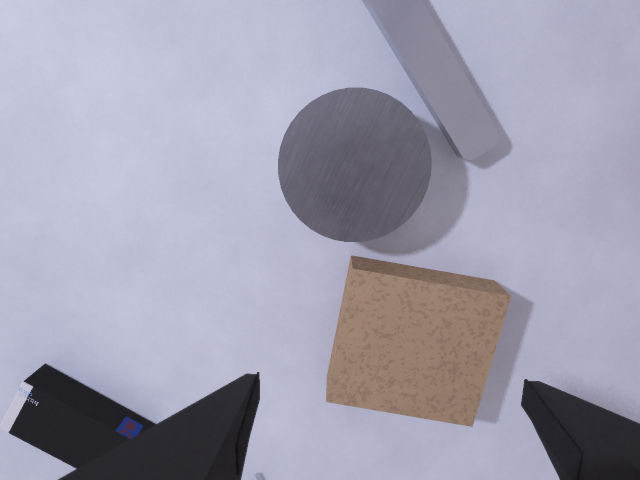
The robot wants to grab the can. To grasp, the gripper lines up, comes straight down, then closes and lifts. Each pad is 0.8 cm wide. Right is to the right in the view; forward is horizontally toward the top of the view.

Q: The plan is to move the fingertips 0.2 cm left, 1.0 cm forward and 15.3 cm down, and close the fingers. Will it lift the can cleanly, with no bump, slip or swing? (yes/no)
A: no

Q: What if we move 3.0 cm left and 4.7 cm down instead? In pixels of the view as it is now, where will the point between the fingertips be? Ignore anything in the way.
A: (291, 313)

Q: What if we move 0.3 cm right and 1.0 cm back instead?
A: (400, 422)

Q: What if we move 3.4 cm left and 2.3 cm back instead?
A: (261, 460)

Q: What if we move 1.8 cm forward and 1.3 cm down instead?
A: (386, 302)

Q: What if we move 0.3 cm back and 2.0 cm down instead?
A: (381, 360)

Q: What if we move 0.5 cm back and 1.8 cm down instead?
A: (382, 369)

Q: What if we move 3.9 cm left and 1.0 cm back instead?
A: (242, 419)

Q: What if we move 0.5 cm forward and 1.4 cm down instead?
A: (384, 346)
